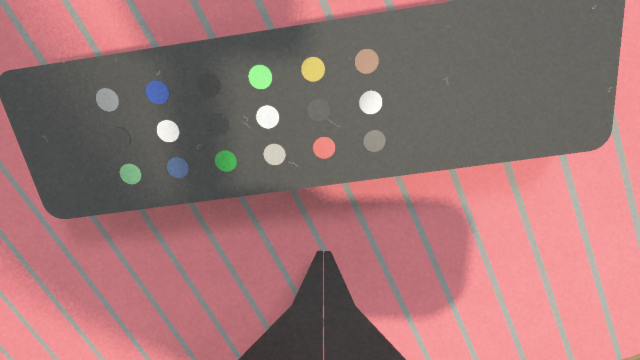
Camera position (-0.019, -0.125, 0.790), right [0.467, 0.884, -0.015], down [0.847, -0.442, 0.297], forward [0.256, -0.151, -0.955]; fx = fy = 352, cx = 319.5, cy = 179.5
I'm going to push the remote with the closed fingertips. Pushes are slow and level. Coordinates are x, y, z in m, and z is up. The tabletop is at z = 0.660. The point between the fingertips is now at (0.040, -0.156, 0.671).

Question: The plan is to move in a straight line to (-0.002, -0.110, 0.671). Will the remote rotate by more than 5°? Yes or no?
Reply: Yes
